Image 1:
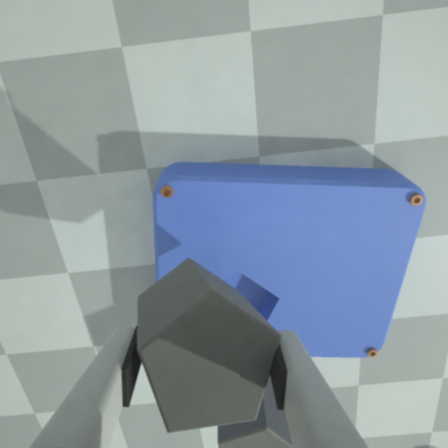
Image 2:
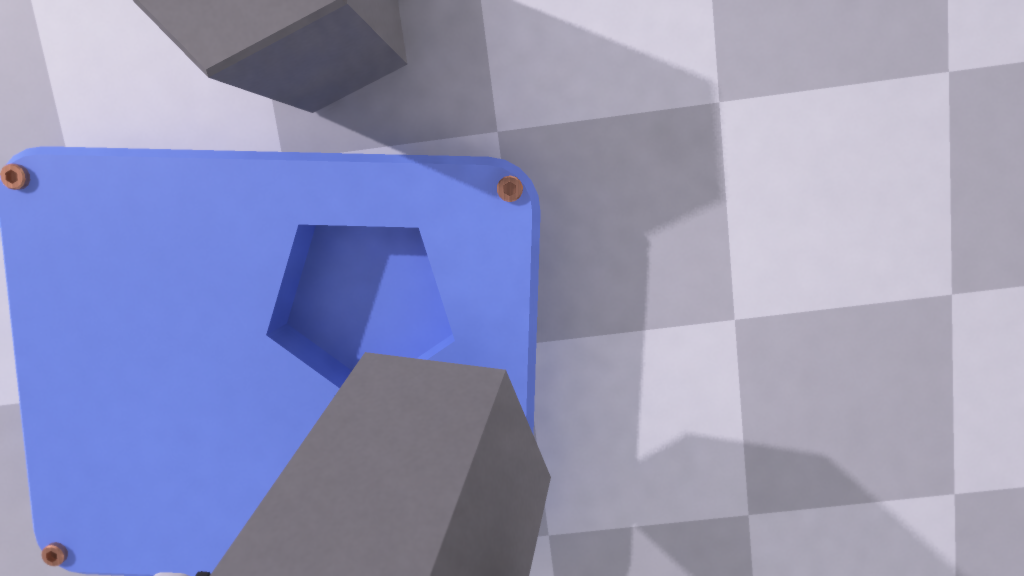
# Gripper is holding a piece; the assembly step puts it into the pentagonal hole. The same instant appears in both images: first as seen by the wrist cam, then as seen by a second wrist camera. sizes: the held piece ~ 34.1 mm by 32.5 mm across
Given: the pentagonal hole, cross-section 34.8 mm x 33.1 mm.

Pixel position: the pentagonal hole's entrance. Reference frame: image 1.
[235, 308]

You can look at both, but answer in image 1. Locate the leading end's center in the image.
[188, 308]

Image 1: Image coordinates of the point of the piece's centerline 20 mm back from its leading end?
[198, 330]

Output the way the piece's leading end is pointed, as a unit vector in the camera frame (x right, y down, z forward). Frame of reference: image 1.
[-0.21, -0.04, 0.98]

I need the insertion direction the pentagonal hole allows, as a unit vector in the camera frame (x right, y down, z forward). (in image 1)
[-0.01, -0.42, 0.91]

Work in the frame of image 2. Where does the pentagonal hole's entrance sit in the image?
[359, 307]

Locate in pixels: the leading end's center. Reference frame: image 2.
[443, 431]

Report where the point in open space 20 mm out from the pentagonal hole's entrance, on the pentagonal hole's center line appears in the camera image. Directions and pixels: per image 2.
[324, 333]

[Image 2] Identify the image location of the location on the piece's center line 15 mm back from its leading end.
[409, 509]

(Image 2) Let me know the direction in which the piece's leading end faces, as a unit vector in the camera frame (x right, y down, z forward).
[0.22, -0.52, 0.83]

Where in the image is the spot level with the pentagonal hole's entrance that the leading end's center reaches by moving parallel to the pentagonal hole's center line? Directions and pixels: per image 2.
[457, 392]

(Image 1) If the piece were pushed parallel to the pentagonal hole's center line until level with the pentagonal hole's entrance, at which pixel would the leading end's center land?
[192, 276]

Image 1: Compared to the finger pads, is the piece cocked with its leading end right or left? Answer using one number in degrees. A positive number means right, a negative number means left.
-10.9

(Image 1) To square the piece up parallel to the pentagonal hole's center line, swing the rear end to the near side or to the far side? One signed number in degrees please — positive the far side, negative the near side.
22.3

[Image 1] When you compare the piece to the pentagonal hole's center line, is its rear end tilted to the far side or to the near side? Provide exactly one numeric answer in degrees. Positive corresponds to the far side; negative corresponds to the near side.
-22.3

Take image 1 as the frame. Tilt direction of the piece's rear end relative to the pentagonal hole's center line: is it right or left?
right

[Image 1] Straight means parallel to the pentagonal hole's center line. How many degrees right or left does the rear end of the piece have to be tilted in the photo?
11.6° left.

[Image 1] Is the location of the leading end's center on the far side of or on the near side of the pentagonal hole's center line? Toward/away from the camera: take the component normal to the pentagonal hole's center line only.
near side

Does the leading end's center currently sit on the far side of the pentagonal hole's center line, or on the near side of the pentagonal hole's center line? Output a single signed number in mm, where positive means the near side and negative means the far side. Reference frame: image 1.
16.0

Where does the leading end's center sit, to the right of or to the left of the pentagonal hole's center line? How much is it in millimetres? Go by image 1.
left, 17.5 mm

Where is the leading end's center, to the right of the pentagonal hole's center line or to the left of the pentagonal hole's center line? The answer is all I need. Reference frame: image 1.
left
